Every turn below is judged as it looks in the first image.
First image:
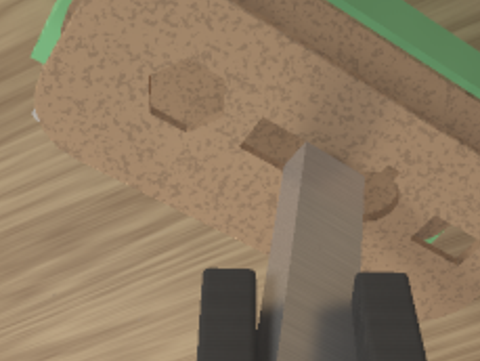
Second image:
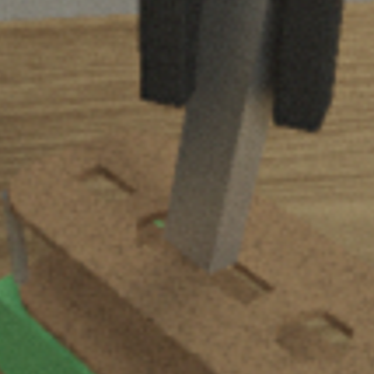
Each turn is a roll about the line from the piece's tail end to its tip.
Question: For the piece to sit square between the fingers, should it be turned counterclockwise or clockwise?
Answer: Counterclockwise
